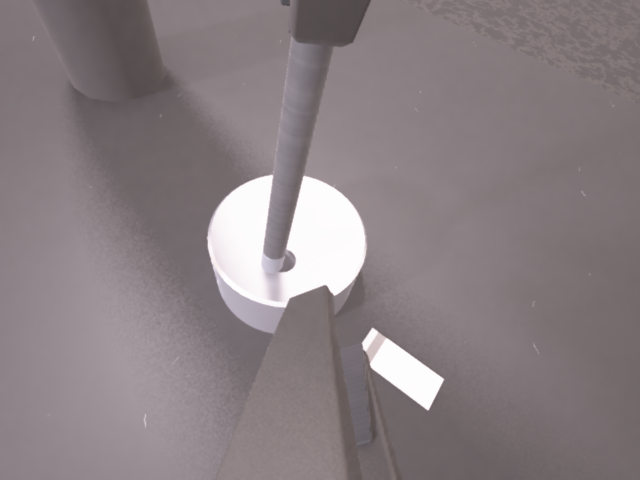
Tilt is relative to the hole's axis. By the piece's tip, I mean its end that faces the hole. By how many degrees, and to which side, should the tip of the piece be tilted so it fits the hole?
5° to the right

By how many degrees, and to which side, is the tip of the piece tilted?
5° to the left

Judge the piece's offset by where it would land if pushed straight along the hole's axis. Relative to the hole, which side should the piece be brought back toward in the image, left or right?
Right

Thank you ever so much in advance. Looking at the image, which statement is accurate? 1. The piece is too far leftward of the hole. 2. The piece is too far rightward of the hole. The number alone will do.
1

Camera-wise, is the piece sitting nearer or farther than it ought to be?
nearer
